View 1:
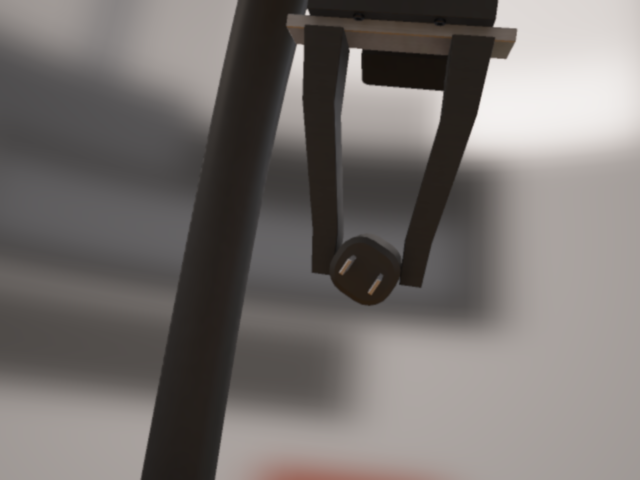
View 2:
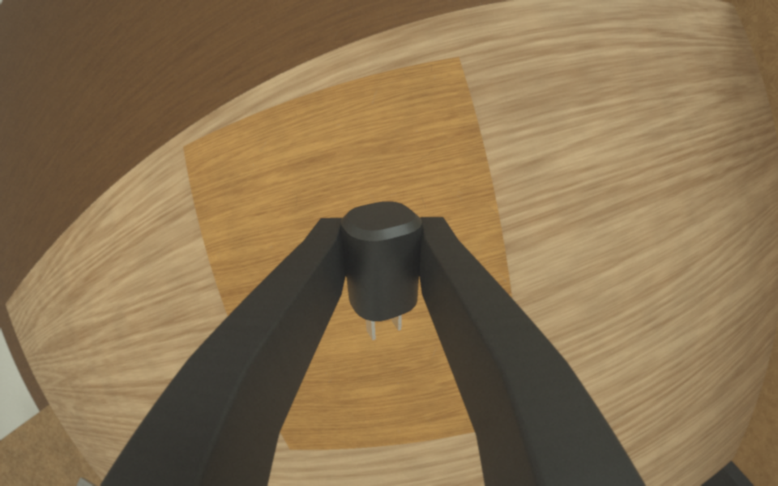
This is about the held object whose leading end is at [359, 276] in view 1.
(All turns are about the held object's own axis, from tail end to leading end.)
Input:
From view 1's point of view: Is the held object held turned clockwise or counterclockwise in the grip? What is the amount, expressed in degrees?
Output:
Clockwise, 27 deg

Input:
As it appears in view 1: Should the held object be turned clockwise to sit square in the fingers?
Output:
No

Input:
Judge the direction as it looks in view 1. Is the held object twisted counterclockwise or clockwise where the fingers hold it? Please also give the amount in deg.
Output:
Clockwise, 27 deg

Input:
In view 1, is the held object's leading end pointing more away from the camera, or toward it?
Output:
Toward

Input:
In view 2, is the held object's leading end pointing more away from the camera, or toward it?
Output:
Away
